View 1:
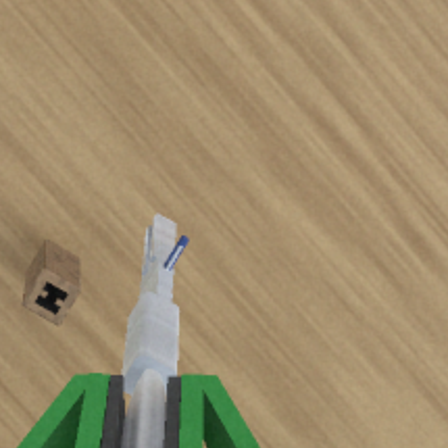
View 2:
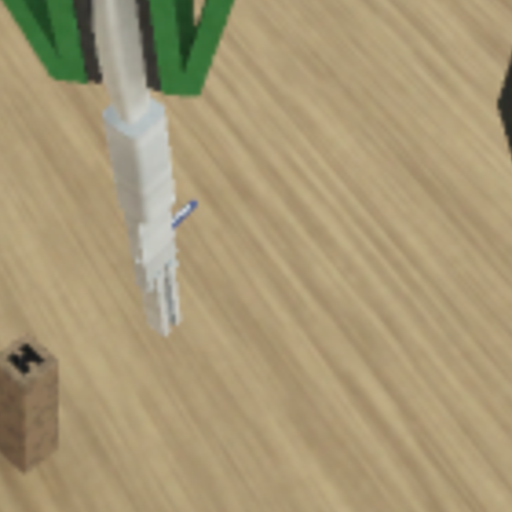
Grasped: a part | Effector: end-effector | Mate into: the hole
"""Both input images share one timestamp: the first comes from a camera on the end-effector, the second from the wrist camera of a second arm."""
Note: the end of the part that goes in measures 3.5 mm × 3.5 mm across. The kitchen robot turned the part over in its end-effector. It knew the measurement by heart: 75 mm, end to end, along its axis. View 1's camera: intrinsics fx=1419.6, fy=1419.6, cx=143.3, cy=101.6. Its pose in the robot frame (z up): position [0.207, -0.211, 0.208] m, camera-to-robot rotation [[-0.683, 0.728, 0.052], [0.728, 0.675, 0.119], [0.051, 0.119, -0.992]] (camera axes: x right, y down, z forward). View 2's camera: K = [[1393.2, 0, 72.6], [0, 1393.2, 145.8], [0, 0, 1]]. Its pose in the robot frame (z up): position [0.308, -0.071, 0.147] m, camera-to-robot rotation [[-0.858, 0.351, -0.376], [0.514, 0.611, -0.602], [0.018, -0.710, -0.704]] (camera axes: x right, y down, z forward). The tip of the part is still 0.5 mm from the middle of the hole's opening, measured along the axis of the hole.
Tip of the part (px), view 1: [161, 226]
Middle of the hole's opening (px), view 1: [51, 298]
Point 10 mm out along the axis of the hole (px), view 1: [50, 315]
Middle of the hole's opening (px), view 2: [25, 359]
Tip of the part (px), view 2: [164, 323]
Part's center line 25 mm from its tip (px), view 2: [150, 228]
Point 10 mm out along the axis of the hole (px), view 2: [24, 314]
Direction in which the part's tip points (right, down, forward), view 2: [0.12, 0.59, 0.80]
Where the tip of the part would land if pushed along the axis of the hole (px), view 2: [163, 325]
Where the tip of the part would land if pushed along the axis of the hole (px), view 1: [160, 226]
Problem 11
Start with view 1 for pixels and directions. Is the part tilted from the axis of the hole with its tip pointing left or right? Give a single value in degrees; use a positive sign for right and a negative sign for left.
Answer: +5
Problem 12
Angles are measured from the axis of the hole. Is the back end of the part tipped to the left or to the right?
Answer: left
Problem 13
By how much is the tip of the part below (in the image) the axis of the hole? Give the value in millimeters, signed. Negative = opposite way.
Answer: -11.4
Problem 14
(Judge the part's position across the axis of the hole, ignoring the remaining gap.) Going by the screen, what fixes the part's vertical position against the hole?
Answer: Bring it lower
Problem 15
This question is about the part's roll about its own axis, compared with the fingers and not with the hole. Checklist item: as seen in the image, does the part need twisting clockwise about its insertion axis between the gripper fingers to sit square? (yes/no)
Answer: No
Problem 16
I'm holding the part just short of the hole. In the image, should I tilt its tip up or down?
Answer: Down
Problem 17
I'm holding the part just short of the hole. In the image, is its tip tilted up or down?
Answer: Up
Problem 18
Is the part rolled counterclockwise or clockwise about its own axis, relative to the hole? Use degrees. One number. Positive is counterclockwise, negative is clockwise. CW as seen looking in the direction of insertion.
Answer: +2
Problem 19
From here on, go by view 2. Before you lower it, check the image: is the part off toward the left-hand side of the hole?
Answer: No
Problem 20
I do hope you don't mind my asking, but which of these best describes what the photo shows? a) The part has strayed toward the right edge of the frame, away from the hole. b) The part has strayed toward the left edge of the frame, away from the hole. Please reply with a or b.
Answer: a
